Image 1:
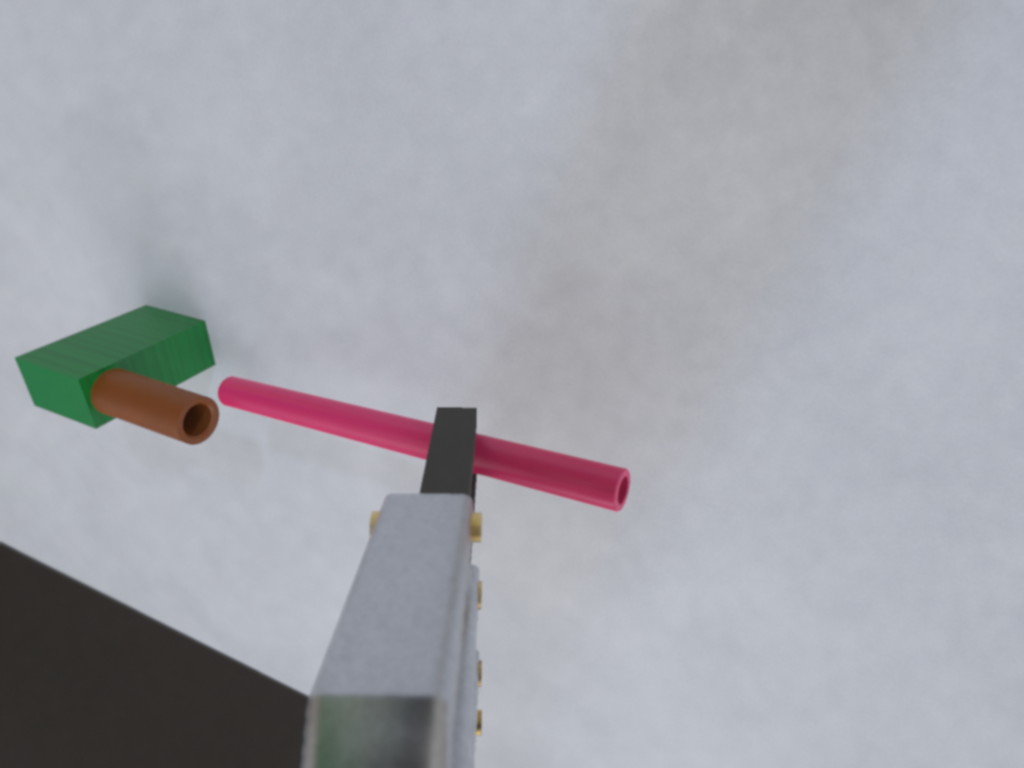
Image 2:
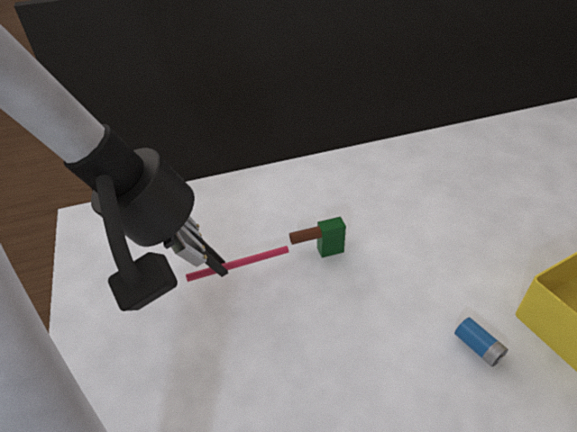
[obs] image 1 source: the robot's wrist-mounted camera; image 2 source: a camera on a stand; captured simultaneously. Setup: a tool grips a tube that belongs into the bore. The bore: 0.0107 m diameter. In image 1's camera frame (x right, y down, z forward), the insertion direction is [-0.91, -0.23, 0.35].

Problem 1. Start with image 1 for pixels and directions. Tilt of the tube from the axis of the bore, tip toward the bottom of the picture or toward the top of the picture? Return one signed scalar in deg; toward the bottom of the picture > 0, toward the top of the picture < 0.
2
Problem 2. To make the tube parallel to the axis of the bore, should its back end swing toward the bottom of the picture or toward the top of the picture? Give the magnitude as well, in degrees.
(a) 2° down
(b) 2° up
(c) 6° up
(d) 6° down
a
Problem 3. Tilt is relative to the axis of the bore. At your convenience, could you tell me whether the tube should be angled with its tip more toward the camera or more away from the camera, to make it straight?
Toward
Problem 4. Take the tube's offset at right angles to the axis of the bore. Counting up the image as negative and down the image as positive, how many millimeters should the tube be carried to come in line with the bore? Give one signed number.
+11.7 mm
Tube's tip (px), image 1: [231, 391]
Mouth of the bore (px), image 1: [199, 420]
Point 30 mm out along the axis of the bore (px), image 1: [273, 446]
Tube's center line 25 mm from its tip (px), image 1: [286, 405]
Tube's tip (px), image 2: [287, 249]
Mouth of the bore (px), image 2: [290, 238]
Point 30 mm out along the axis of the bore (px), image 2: [267, 244]
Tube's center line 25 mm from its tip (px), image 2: [269, 254]
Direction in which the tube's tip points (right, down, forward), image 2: [0.91, -0.24, 0.33]
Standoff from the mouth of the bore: 7.1 mm
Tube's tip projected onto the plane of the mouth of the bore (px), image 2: [292, 247]
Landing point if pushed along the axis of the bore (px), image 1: [214, 386]
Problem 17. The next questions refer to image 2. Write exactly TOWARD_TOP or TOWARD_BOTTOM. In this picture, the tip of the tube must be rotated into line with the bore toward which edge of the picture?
TOWARD_BOTTOM
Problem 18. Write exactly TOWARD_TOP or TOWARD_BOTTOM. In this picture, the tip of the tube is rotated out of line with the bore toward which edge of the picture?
TOWARD_TOP
